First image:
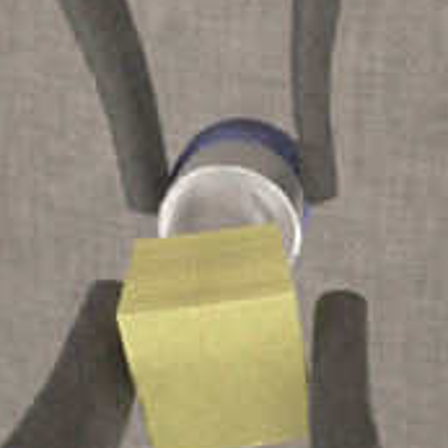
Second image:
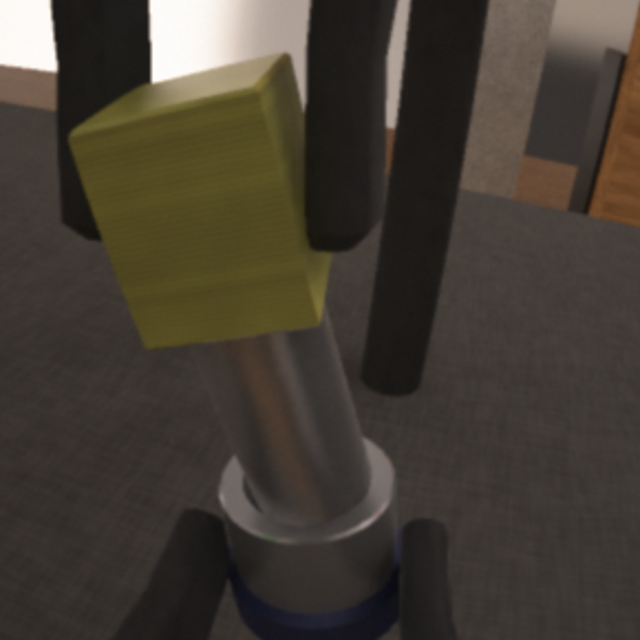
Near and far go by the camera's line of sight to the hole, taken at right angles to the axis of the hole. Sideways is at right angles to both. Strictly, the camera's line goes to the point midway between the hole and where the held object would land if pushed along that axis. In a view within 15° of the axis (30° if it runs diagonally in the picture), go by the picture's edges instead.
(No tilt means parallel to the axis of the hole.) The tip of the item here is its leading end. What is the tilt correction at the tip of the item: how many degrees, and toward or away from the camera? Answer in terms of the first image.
8° toward the camera

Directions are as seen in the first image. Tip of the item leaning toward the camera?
No

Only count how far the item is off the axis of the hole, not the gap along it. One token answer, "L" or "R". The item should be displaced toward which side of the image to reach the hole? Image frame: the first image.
R

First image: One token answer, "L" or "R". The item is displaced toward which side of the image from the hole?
L

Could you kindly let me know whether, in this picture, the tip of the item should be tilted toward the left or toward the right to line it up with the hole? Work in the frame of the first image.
The tip should be tilted toward the right.

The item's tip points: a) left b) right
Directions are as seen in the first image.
a

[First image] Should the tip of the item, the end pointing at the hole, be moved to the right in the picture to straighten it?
Yes

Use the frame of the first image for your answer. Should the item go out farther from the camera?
Yes

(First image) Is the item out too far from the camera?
No
